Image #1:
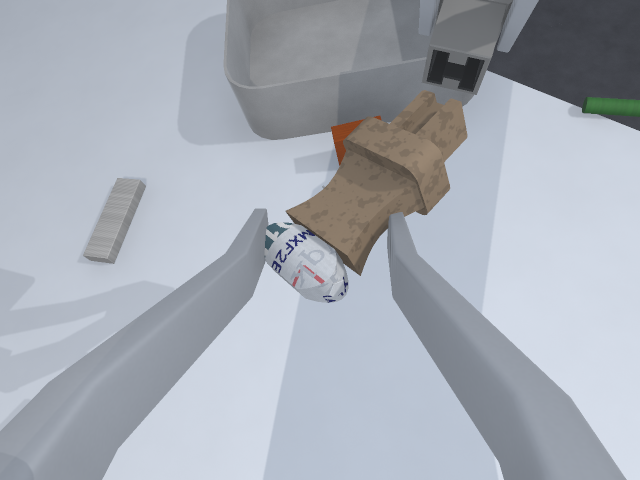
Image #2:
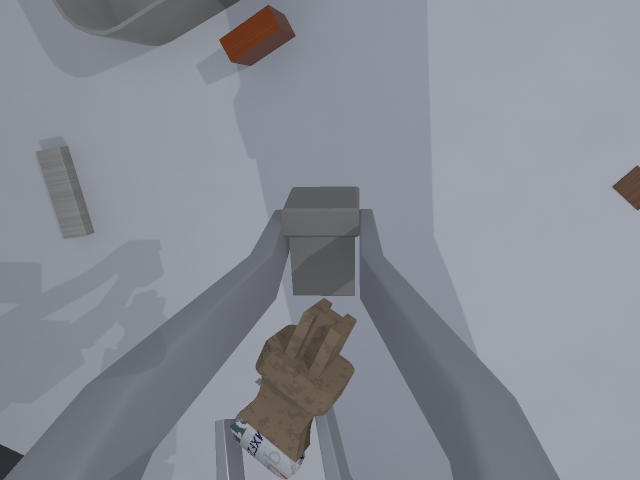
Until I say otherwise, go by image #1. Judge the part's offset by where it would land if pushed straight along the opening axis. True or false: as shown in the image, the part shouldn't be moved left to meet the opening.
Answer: False

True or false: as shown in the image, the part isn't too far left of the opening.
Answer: True

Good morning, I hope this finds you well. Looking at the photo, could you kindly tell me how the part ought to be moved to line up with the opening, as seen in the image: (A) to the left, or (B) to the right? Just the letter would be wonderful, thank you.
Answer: A

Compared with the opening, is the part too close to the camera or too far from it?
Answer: Too far

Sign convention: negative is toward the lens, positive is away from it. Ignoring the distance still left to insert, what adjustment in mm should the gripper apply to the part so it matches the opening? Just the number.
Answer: -1.8

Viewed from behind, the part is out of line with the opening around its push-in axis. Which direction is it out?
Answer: Counterclockwise

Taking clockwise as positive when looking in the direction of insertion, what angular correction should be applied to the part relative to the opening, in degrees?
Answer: 24°

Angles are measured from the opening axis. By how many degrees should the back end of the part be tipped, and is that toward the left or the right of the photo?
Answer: 24°, toward the right.

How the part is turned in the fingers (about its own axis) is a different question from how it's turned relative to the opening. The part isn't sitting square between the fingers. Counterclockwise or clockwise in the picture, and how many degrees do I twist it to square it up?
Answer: Clockwise, 24°

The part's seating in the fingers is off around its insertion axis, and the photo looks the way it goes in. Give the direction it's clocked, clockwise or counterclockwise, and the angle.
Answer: counterclockwise, 24°

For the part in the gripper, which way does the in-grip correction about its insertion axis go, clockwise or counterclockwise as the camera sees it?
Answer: clockwise
